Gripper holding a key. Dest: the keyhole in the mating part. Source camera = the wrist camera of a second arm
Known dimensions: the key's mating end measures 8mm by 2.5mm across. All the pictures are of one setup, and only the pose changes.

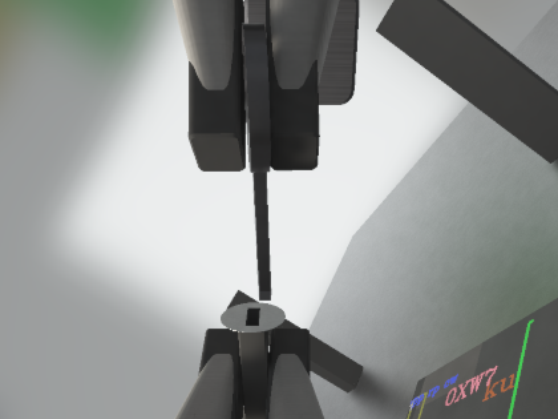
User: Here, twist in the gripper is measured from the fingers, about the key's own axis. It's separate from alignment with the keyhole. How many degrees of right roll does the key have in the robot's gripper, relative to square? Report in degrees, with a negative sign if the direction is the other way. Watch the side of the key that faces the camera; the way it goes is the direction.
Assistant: 5
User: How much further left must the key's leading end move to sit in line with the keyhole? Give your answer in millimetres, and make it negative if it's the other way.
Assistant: 2.7
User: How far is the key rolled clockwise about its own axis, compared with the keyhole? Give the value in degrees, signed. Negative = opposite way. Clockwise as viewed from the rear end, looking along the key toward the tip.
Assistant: -5
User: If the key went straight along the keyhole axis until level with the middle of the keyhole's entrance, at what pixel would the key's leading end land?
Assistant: (265, 316)
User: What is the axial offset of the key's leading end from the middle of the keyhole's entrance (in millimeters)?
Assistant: 4.3

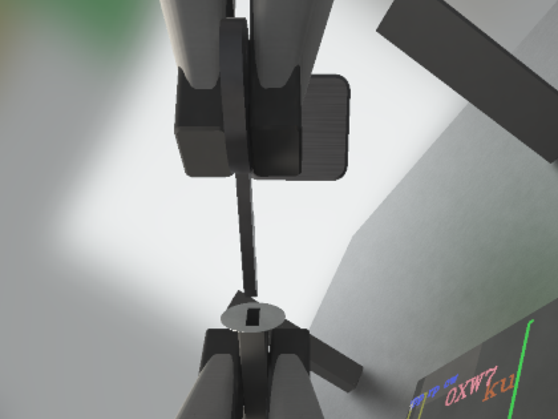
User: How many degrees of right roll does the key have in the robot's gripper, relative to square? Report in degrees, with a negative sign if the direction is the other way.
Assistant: 0
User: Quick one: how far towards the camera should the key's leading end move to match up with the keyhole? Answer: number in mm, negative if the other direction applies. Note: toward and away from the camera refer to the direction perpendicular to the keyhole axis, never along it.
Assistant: 0.0
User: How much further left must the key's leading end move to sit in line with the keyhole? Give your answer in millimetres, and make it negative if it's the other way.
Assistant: 0.0
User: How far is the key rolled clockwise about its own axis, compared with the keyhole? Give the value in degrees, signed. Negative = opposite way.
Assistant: 0
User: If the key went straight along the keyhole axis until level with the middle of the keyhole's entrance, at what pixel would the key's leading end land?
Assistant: (253, 316)
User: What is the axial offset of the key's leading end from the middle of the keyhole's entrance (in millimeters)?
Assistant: 5.2

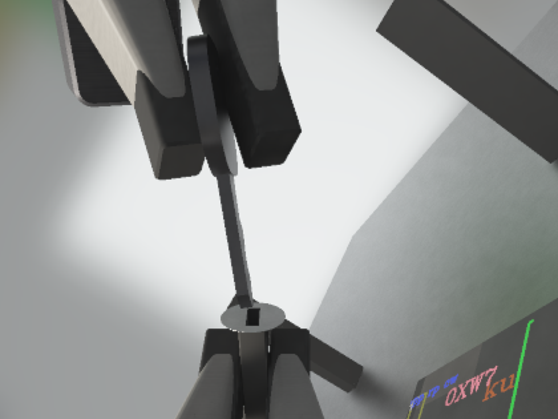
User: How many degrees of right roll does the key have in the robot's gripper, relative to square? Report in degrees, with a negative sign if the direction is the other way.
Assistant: -25
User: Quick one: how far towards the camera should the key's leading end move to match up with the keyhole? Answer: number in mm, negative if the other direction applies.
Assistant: -2.9
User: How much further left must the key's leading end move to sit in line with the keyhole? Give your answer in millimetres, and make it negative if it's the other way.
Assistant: -1.1
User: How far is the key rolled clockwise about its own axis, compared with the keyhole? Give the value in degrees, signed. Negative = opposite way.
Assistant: 0
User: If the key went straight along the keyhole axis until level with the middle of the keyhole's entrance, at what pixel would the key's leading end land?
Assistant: (248, 323)
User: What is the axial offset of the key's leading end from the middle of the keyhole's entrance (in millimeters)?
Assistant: 3.9

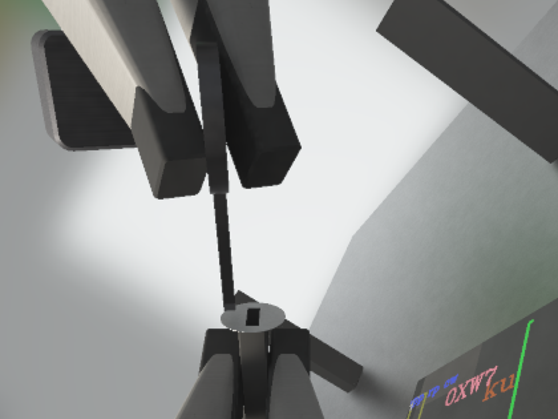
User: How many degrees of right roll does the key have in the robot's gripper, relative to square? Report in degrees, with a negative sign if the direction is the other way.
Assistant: -21
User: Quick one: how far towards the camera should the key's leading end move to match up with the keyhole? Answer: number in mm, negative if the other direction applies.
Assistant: 1.9
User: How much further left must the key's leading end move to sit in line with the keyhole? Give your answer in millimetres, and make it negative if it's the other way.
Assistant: -4.8
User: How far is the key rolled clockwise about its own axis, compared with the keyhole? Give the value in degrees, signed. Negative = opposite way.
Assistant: -7
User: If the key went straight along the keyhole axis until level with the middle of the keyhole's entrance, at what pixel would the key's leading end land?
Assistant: (230, 314)
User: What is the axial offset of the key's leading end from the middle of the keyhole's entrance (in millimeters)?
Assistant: 1.5

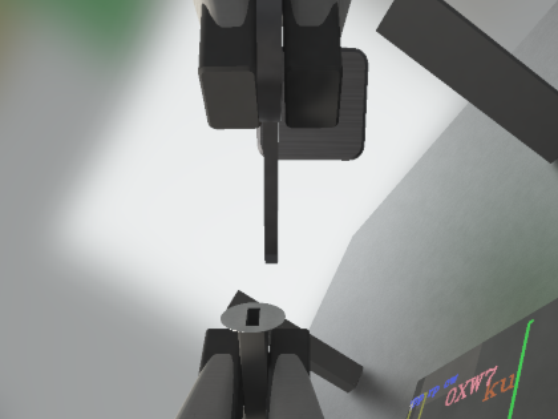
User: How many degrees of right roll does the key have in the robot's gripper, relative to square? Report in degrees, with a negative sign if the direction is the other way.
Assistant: 0
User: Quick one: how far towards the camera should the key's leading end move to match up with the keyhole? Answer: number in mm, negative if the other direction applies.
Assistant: -5.4
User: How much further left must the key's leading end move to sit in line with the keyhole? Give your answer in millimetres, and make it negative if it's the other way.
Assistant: 4.4
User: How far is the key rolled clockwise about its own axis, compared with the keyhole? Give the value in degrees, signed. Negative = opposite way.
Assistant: 0
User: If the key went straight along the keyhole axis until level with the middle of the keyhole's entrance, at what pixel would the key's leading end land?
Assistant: (274, 327)
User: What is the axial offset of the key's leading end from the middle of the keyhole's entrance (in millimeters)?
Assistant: 14.6

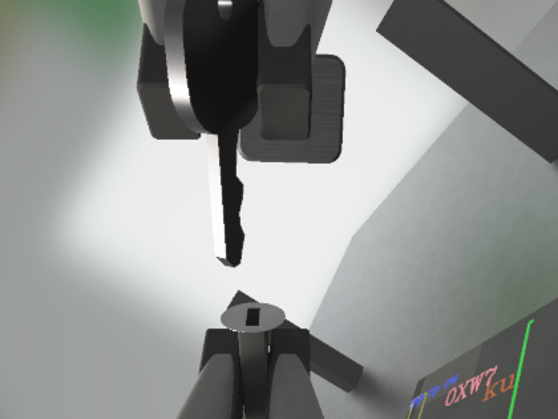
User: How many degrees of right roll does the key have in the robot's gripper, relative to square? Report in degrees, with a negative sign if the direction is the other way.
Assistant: -28
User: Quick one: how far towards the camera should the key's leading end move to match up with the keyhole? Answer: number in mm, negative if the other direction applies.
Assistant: 1.2
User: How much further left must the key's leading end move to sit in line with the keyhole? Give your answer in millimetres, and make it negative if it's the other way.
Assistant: -3.5
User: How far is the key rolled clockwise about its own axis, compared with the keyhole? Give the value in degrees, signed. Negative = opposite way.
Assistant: 28
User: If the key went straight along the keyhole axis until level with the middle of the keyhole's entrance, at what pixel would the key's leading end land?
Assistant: (236, 315)
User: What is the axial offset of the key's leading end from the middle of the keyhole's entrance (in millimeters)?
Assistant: 11.6

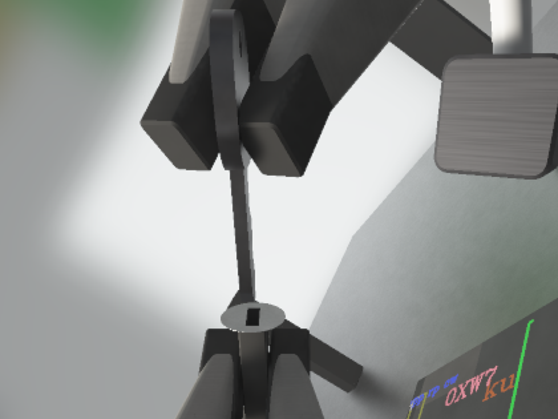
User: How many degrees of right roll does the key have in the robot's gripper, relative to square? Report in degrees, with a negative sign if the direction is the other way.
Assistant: 30
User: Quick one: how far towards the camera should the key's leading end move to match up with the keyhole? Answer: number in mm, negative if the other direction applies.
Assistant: -4.8
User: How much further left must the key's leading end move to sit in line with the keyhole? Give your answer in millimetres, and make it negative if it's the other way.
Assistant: -0.6
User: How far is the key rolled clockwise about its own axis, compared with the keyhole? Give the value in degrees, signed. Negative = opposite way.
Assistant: 2
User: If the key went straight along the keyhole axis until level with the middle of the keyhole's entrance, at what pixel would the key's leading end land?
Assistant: (250, 327)
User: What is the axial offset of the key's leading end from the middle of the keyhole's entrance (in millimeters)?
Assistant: 6.3

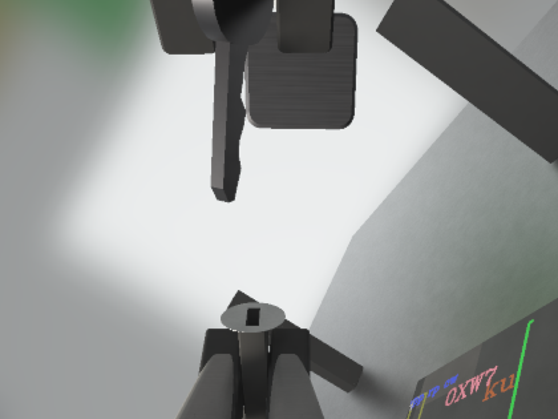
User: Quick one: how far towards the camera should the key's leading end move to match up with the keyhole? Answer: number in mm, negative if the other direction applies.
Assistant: -1.9
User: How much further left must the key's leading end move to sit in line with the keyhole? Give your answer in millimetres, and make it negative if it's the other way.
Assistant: -3.7
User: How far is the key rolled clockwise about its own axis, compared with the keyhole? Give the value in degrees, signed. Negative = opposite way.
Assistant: 22
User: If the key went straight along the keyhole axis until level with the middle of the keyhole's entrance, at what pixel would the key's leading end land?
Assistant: (235, 322)
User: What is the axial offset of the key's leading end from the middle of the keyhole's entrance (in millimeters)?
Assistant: 25.7
